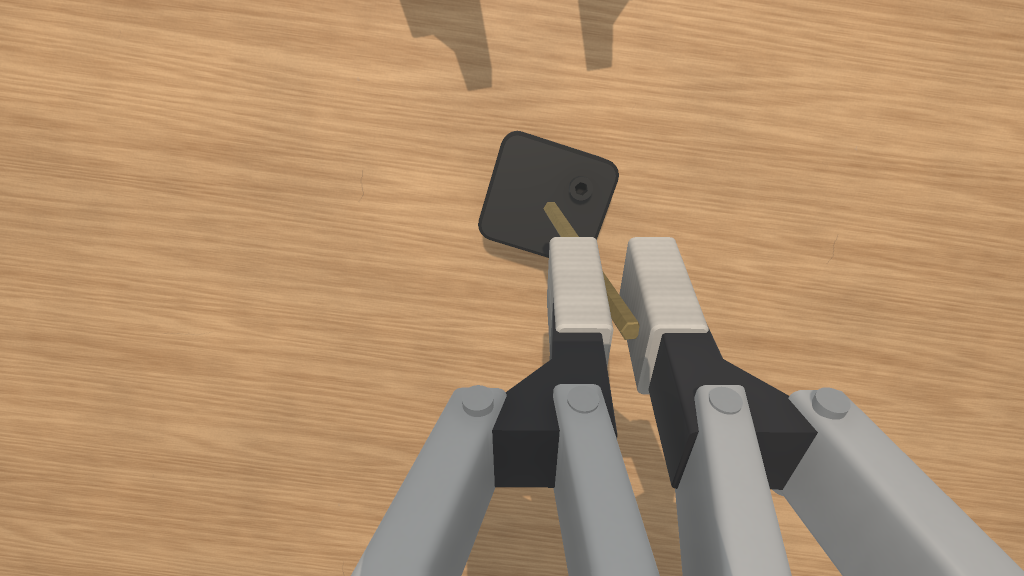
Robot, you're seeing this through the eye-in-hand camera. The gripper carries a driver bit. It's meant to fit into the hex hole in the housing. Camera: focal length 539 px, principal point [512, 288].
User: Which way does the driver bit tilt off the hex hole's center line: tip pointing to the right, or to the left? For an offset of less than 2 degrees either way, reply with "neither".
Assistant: Left
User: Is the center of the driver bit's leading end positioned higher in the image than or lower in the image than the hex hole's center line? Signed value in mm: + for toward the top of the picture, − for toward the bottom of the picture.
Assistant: -2.3
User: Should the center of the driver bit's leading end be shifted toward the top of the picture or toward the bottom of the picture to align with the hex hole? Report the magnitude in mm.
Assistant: Up, 2.3 mm
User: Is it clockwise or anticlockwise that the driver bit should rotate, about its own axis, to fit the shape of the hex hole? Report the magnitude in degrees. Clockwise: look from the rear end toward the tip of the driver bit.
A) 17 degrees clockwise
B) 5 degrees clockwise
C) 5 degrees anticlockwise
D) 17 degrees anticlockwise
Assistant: A
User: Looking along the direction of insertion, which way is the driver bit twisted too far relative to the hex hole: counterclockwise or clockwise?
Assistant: counterclockwise
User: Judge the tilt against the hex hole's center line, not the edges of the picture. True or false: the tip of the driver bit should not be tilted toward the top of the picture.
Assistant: True
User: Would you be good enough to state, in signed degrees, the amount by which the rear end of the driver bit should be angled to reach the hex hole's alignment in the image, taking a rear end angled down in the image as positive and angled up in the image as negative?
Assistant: -11°
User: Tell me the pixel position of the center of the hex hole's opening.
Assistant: [581, 188]
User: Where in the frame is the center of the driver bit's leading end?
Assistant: [550, 207]
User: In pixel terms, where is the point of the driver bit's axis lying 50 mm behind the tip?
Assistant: [602, 287]
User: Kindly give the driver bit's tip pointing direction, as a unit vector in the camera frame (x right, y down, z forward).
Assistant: [-0.16, -0.47, 0.87]
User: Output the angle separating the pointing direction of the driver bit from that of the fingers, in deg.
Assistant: 16 degrees
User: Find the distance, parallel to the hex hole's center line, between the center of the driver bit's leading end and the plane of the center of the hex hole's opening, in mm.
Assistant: Can't tell exactly when looking along the axis: probably 21 to 41 mm. A look from the side would settle it.
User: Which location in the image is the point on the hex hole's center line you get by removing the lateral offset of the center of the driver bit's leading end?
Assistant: [592, 200]
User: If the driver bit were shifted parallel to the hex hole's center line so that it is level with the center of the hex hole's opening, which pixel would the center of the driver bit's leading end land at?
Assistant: [545, 195]
